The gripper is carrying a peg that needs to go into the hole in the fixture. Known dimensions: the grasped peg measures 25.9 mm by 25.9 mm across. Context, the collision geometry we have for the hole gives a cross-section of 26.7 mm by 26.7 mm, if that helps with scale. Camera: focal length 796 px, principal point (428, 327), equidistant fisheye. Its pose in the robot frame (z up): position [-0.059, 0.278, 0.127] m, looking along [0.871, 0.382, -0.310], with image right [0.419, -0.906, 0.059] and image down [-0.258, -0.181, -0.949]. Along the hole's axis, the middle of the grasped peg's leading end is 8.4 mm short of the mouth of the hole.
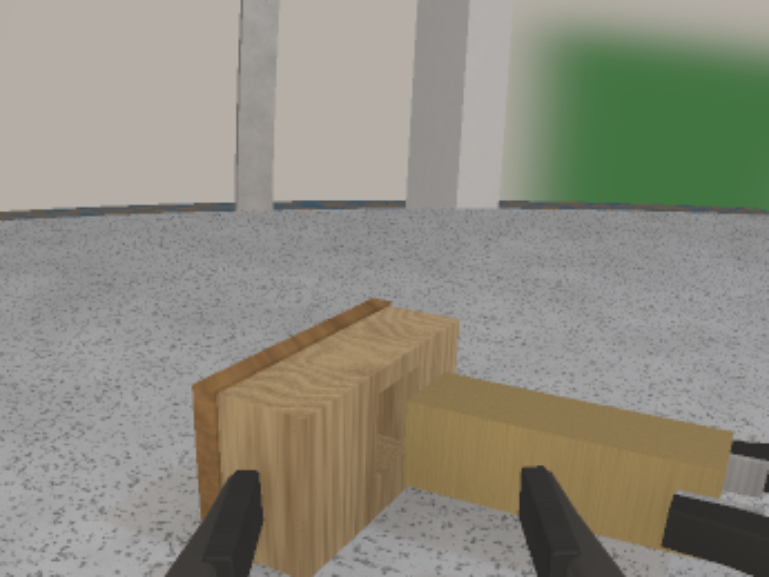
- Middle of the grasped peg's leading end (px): (424, 426)
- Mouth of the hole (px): (398, 420)
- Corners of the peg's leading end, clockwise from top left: (406, 401), (444, 371), (439, 449), (402, 484)
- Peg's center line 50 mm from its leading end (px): (591, 466)
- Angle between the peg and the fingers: 0 deg
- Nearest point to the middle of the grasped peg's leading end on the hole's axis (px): (424, 426)
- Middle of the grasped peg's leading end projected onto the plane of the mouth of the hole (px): (398, 420)
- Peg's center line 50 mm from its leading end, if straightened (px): (591, 467)

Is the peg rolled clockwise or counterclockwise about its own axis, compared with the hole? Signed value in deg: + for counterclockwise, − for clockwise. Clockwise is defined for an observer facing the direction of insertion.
0

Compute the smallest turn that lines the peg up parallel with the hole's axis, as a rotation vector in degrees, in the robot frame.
[0, 0, 0]

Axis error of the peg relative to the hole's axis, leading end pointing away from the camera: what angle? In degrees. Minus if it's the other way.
0

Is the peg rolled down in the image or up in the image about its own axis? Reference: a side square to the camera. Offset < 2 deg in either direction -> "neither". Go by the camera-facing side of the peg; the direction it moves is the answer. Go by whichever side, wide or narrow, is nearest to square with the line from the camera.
Down

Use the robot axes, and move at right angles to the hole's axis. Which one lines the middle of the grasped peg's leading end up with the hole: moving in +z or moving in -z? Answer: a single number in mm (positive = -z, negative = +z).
0.0

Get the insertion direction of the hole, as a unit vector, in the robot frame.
[0.00, 1.00, 0.00]
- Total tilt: 0 deg
